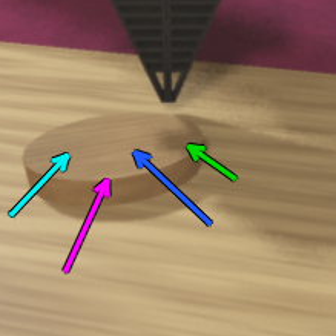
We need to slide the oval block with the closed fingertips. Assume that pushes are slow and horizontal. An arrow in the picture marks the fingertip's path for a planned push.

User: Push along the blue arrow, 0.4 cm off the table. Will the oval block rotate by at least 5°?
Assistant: Yes
